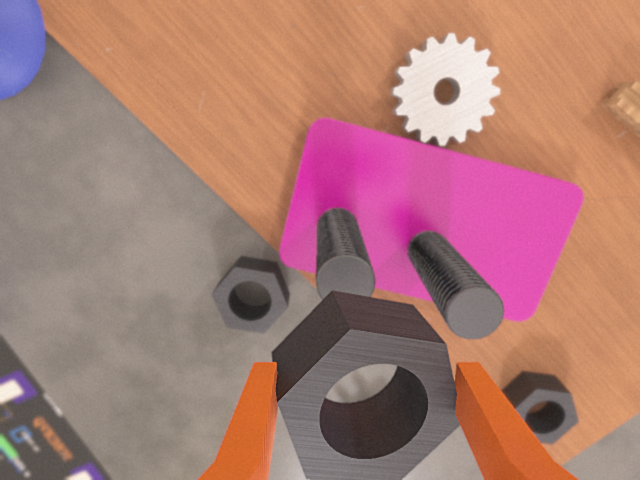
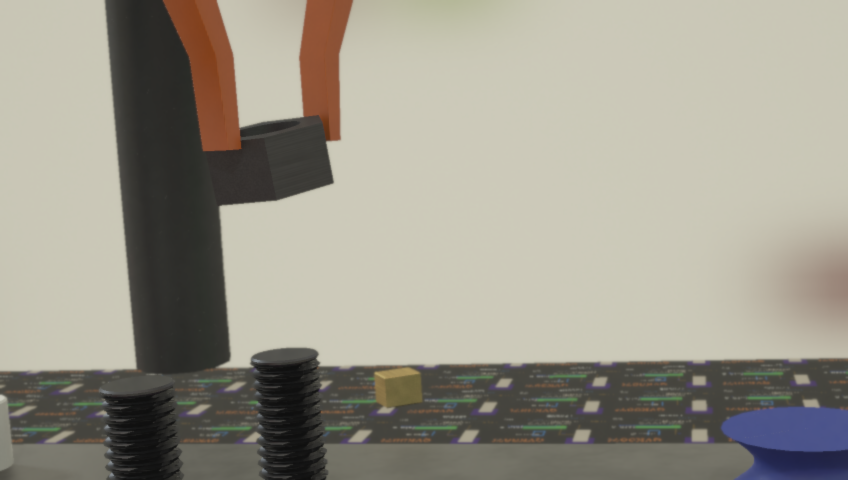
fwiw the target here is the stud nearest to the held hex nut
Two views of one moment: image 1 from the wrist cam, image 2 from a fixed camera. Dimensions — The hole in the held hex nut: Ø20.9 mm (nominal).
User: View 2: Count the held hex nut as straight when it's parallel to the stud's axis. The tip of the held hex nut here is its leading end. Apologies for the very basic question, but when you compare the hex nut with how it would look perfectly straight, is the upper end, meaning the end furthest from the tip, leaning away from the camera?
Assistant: No
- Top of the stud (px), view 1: (345, 283)
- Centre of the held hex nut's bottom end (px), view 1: (353, 362)
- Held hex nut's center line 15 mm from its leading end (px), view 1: (371, 406)
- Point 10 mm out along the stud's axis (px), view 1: (347, 296)
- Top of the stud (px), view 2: (284, 353)
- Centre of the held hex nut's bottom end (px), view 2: (275, 189)
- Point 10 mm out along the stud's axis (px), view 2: (281, 318)
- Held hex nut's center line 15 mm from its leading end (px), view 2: (264, 136)
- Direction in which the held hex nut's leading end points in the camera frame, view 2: [0.17, 0.96, 0.23]
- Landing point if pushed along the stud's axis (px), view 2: (288, 353)
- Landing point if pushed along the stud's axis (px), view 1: (342, 282)
